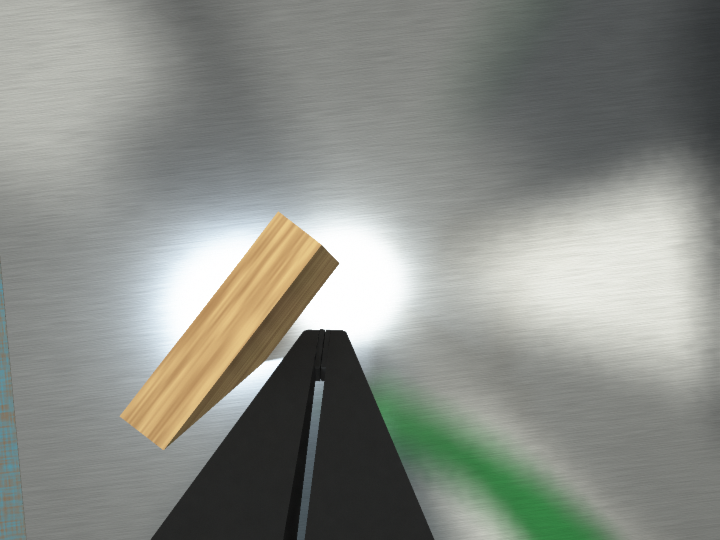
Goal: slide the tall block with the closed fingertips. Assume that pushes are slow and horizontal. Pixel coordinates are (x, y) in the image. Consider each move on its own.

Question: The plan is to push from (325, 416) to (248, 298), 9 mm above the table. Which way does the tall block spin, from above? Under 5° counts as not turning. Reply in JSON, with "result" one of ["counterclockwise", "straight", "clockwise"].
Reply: {"result": "clockwise"}

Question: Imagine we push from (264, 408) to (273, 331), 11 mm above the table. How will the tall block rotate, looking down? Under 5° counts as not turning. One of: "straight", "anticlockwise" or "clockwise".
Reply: clockwise
